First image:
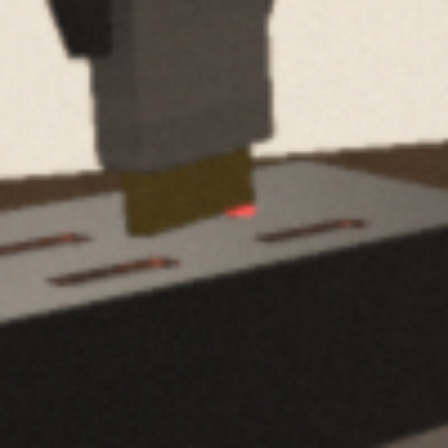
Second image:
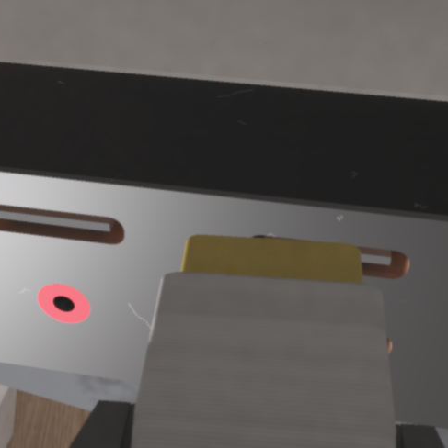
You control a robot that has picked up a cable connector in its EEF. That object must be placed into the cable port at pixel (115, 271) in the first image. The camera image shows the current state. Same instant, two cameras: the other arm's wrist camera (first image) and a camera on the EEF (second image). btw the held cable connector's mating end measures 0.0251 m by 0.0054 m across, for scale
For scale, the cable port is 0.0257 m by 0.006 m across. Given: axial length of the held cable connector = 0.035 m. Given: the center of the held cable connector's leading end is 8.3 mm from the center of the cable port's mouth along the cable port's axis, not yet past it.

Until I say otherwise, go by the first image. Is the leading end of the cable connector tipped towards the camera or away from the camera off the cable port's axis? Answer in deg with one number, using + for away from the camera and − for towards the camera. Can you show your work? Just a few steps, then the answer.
If it were straight, the cable connector would be seen about 77° from end-on
It's seen about 77° from end-on
Its rear end leans 77 - 77 = 0°
Answer: 0
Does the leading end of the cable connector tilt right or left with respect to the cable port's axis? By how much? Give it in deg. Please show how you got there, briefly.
Leading end at (191, 219)
30 mm back along its center line: (178, 13)
If it were straight, that would be at (203, 12)
The difference has a component of 25.7 px left
At about 7.05 px/mm, that's 25.7 / 7.05 = 3.6 mm
Its rear end leans asin(3.6 / 30) = 7° that way, so its leading end points right
Answer: right, 7°
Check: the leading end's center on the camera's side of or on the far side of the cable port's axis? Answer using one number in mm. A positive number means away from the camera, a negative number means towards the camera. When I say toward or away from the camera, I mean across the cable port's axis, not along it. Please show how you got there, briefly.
The first image: leading end at (191, 219), cable port at (115, 271)
The second image: leading end at (272, 250), cable port at (325, 257)
Let g be the gap along the axis, d the offset away from the first image's camera, and s the offset to the right in the first image
s ≈ 10.7 mm
In the first image it looks 8.2 mm out along the axis: 0.97 g + 0.24 d = 8.2
In the second image it looks -7.7 mm across the axis (right is positive): -0.76 d - 0.65 s = -7.7
Solving: g = 8.2 mm, d = 1.0 mm
Answer: 1.0
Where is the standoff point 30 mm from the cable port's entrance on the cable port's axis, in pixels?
(125, 68)
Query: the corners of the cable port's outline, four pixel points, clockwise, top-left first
(38, 280), (159, 255), (188, 263), (67, 288)
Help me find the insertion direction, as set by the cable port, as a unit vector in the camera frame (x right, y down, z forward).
[-0.04, 0.96, 0.29]
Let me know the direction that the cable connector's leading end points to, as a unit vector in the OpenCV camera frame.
[0.08, 0.96, 0.28]
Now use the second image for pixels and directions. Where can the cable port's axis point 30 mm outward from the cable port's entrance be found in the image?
(312, 417)
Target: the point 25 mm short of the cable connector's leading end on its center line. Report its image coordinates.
(264, 405)
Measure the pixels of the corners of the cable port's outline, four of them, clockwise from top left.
(246, 233), (411, 252), (405, 280), (245, 261)
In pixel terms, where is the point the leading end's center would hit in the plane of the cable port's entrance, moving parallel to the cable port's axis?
(278, 215)
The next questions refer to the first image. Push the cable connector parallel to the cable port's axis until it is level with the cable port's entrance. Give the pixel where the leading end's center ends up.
(188, 274)
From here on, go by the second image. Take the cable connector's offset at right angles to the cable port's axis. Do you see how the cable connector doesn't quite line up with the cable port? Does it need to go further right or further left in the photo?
It needs to go further right.
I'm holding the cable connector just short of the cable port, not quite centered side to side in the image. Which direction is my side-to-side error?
Leftward.
